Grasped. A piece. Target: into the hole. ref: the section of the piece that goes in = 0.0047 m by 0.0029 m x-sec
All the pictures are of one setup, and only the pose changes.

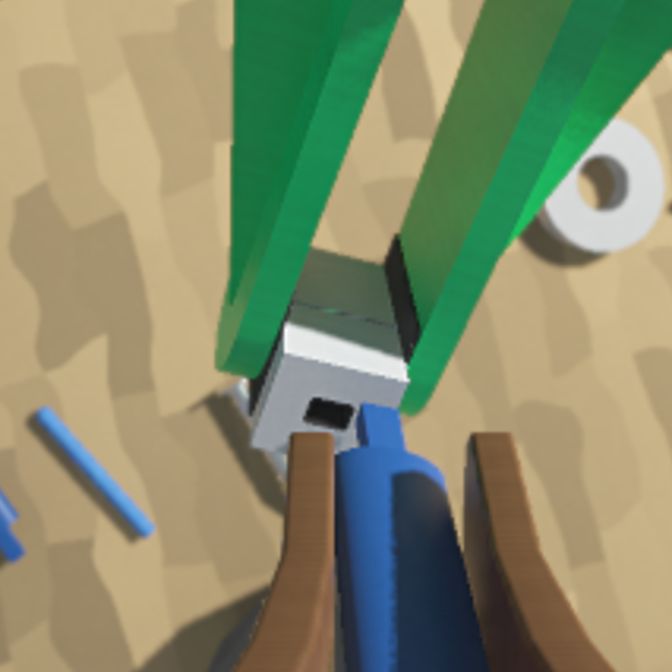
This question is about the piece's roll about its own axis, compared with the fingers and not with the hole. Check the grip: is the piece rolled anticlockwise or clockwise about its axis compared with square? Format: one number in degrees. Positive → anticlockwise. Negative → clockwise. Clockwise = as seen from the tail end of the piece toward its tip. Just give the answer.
-16

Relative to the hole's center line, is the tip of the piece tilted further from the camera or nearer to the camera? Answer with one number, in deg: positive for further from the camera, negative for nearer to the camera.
0
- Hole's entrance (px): (329, 414)
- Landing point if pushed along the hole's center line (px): (375, 408)

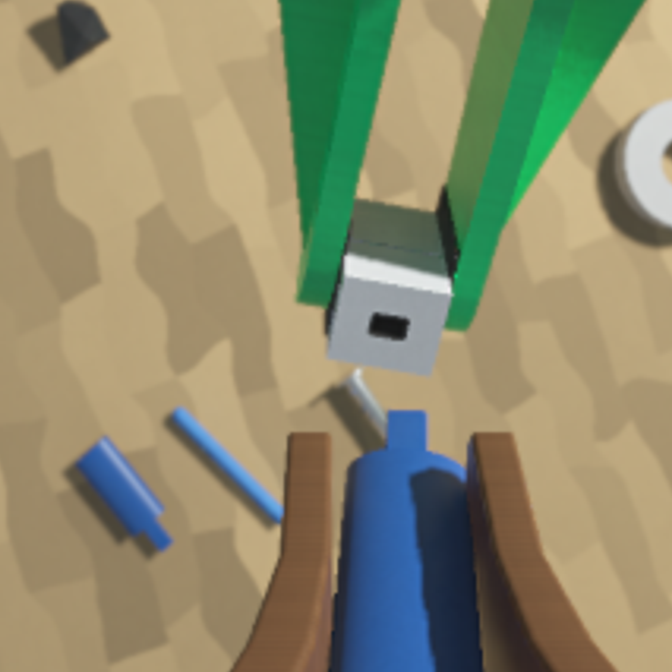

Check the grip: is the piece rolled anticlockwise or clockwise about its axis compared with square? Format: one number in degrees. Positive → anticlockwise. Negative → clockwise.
0

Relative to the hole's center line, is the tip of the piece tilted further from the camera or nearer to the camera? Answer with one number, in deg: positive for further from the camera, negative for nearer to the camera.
+1
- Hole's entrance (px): (388, 327)
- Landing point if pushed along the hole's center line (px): (395, 305)

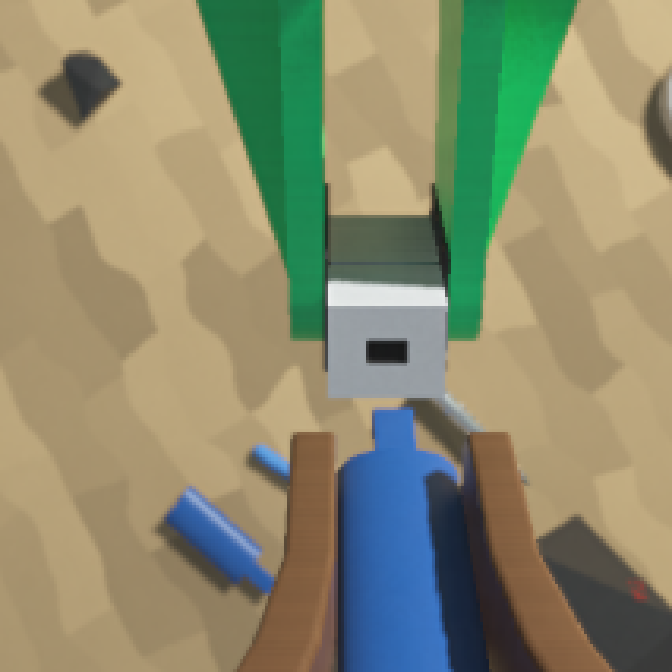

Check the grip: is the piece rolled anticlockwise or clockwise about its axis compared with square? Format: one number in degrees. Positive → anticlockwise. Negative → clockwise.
0

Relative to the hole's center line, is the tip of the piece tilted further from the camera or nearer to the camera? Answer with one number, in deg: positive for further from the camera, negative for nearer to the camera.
0
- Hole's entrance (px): (387, 351)
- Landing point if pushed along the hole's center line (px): (387, 351)

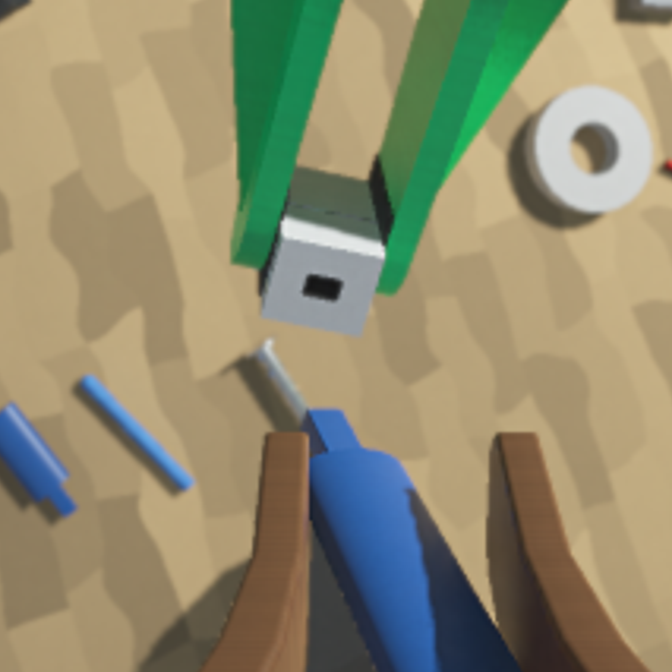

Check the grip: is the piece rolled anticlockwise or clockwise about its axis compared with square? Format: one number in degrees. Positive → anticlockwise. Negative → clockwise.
-17

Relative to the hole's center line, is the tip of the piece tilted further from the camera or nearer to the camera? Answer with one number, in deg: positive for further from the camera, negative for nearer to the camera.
-3
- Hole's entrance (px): (322, 288)
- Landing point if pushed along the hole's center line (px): (308, 277)

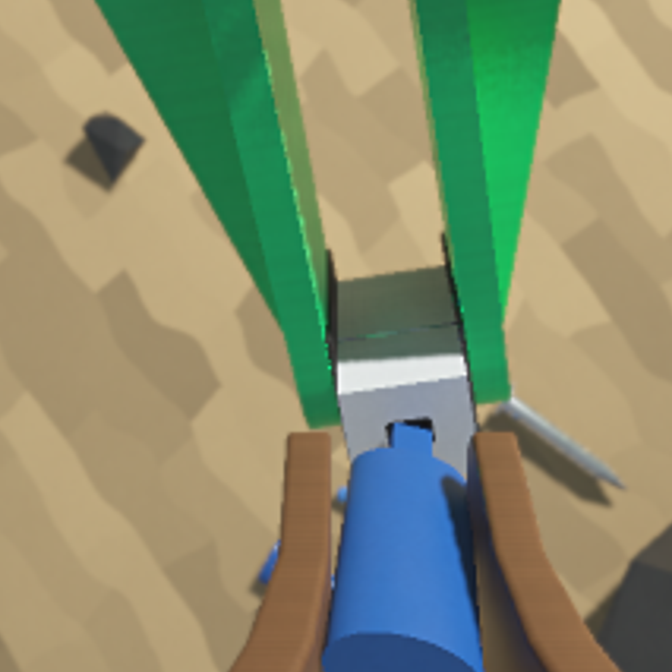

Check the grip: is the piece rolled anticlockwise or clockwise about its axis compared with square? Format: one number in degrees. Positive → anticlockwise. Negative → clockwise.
-12

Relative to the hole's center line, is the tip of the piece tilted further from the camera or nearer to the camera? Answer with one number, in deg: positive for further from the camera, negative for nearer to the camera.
+11
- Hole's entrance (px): (410, 433)
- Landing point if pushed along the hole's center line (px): (410, 432)

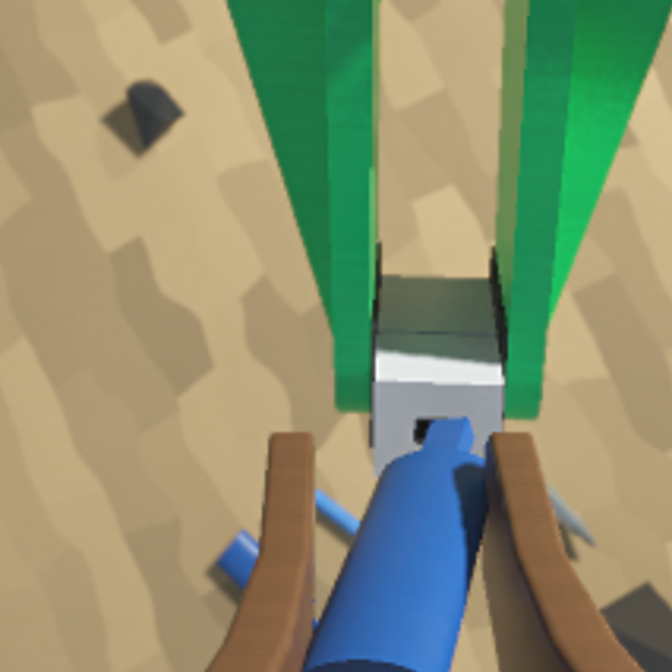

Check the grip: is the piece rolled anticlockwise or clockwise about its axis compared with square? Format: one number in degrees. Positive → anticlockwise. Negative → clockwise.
+17

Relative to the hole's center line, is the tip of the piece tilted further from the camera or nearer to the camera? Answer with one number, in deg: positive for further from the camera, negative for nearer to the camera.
+4
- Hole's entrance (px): (437, 432)
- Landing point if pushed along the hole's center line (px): (452, 413)
